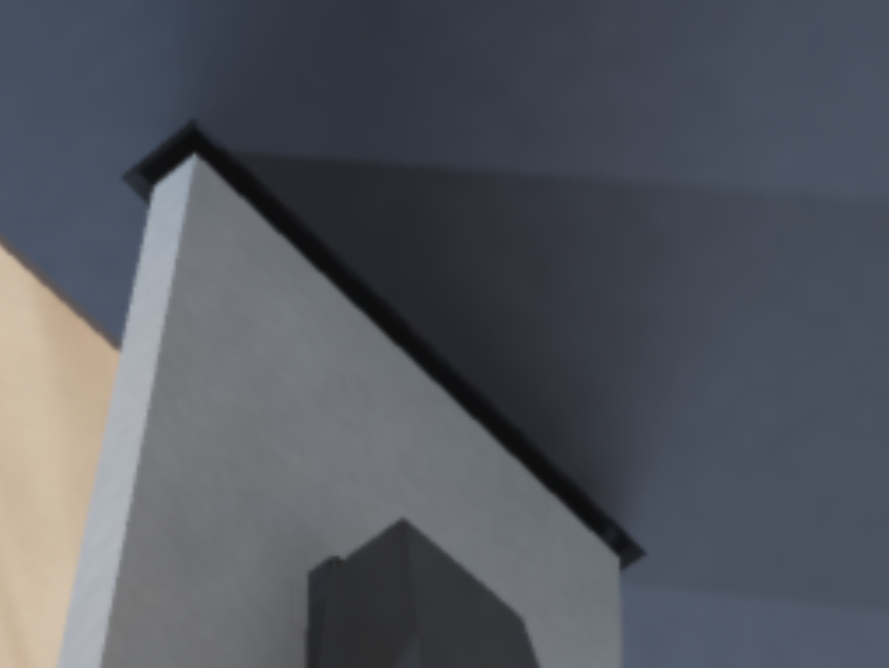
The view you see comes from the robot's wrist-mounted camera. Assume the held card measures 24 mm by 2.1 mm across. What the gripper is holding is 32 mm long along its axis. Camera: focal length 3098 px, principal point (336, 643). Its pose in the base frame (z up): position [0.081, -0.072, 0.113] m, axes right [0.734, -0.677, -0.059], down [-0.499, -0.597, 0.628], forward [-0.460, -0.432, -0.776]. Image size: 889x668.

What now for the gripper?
It's lined up and straight, so guide it straight in.
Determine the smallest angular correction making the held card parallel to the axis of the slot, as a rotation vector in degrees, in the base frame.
[0, 0, 0]
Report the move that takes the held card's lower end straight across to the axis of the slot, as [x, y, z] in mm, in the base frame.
[0.0, 0.1, 0.0]
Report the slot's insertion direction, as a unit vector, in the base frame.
[0.00, 0.00, -1.00]
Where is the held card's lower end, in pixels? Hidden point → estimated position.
(396, 377)
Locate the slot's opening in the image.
(394, 373)
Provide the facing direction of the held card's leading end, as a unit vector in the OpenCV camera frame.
[0.06, -0.63, 0.78]
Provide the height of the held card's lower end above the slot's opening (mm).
0.1 mm
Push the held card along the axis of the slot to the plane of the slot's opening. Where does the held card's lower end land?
(396, 374)
